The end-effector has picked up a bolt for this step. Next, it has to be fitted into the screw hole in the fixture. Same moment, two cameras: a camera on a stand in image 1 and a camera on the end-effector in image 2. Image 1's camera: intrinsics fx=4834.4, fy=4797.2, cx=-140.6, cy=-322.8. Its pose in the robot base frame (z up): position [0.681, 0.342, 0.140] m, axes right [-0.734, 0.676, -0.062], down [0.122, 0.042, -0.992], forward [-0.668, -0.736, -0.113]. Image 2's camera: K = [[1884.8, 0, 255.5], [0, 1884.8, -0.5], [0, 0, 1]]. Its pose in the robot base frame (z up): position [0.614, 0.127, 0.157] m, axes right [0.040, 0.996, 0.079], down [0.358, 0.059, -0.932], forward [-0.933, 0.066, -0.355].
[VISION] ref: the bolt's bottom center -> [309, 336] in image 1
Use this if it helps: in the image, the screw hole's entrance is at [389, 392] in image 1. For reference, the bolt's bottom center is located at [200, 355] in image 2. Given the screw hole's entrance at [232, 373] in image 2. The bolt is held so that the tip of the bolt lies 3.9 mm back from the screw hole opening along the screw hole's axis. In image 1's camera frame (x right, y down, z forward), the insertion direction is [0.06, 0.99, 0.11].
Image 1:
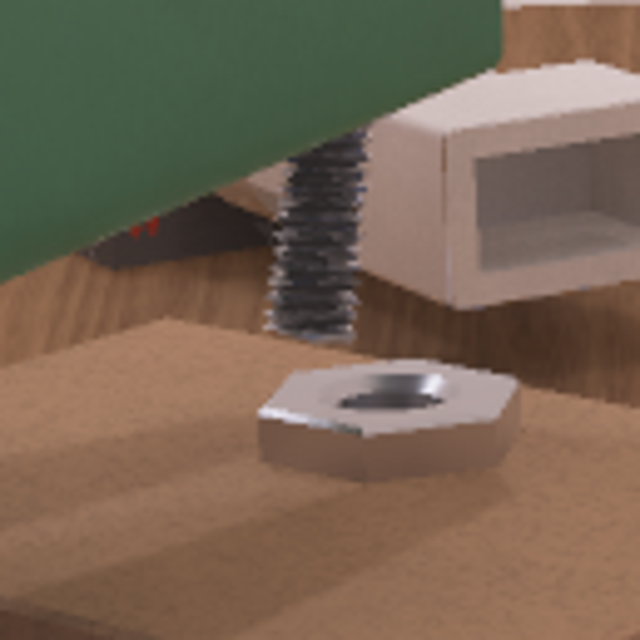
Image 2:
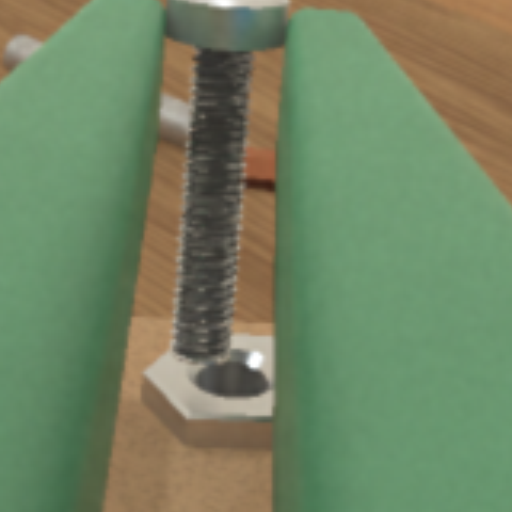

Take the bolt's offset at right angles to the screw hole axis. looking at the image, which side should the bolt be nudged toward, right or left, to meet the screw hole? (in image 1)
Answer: right

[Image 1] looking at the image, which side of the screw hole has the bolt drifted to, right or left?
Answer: left

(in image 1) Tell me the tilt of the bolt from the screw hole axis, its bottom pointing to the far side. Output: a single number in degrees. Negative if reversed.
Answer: -8

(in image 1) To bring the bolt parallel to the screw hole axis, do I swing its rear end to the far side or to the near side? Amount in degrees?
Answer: 8° to the near side
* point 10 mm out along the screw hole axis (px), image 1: [381, 240]
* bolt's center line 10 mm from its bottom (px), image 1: [324, 181]
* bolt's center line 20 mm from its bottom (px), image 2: [216, 152]
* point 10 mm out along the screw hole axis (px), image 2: [240, 283]
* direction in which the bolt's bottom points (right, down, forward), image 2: [-0.08, 0.98, 0.16]
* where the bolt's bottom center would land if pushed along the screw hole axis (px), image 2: [197, 390]
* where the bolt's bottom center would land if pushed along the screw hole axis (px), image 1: [312, 395]

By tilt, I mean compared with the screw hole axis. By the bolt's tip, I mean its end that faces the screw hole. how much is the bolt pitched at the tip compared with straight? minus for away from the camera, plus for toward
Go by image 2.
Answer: +12°

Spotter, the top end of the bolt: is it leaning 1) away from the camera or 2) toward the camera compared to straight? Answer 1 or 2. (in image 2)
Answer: 1
